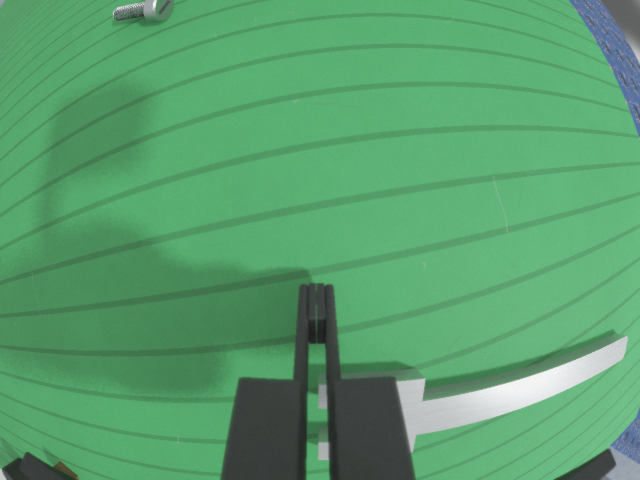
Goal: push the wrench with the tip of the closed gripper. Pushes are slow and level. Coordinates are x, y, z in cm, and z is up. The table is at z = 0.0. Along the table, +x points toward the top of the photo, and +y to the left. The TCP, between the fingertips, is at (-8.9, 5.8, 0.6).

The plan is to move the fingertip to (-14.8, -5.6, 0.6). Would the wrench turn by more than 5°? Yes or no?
No

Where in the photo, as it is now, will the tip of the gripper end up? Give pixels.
(539, 393)
